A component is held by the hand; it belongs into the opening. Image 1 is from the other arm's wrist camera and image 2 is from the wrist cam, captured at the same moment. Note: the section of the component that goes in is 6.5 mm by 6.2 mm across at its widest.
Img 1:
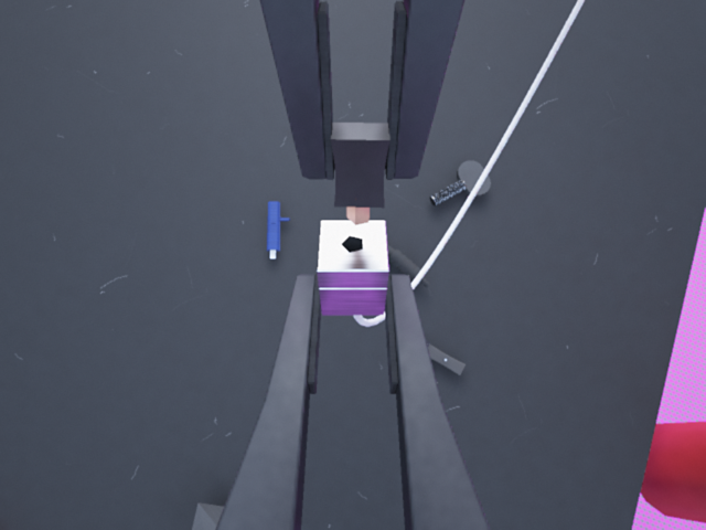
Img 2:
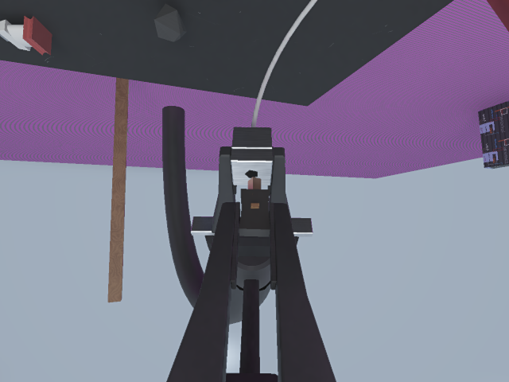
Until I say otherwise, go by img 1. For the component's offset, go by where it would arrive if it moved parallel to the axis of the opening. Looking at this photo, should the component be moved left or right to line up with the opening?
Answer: It should be moved left.

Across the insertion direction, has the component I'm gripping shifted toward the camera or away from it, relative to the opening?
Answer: It has shifted away from the camera.
